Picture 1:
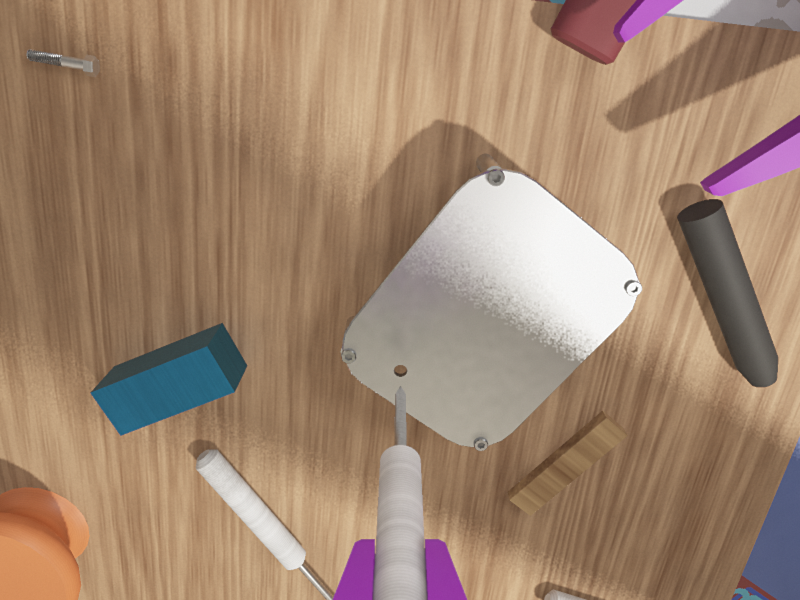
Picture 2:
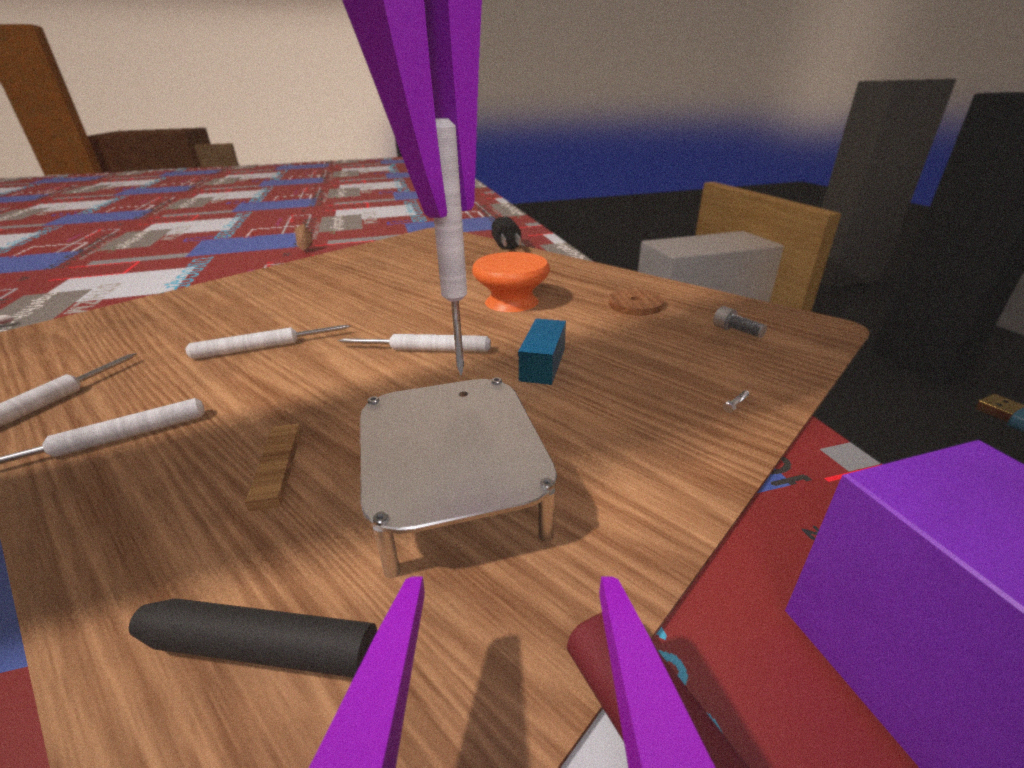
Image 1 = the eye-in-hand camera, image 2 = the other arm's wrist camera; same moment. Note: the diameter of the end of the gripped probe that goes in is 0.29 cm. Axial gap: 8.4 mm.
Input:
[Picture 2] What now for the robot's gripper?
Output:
It's lined up and straight, so guide it straight in.
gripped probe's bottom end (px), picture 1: (400, 386)
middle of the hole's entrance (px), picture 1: (400, 370)
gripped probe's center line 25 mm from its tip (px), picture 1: (400, 440)
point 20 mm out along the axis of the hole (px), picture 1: (400, 408)
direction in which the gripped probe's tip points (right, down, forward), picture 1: [0.00, -0.38, 0.93]
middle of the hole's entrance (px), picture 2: (463, 394)
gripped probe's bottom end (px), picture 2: (461, 375)
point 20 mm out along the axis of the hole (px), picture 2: (459, 348)
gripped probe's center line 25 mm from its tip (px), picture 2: (456, 315)
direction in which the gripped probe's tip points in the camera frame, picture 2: [0.02, 0.86, 0.51]
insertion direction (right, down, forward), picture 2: [0.02, 0.86, 0.51]
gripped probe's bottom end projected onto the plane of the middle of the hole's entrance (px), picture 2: (462, 393)
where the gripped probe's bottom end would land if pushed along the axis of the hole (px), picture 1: (400, 371)
